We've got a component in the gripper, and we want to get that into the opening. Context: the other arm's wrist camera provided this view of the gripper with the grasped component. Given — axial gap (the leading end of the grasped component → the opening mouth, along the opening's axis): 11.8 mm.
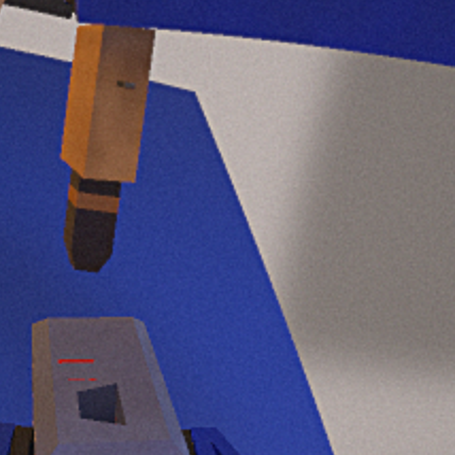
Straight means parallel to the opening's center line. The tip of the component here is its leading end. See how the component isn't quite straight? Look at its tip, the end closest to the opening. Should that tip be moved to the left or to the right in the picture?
Right

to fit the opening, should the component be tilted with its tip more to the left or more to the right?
right

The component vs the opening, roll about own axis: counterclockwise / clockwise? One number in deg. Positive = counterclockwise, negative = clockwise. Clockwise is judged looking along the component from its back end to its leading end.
7

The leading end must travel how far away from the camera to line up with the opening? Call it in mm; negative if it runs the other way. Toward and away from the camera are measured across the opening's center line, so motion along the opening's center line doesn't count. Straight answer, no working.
-3.3

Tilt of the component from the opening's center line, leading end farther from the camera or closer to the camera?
Closer

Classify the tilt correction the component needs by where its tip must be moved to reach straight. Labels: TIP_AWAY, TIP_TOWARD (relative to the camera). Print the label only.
TIP_AWAY

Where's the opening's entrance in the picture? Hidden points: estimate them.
[100, 404]

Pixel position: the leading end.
[82, 266]

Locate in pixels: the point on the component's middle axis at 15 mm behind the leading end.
[105, 88]

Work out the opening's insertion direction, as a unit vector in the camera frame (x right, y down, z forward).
[-0.05, 0.95, 0.32]

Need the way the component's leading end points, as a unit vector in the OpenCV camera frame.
[-0.13, 0.97, 0.19]

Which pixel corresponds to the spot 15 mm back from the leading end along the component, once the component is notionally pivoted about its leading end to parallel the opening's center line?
[88, 89]

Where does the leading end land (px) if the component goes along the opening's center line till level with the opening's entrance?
[79, 382]

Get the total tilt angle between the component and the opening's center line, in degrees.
9°
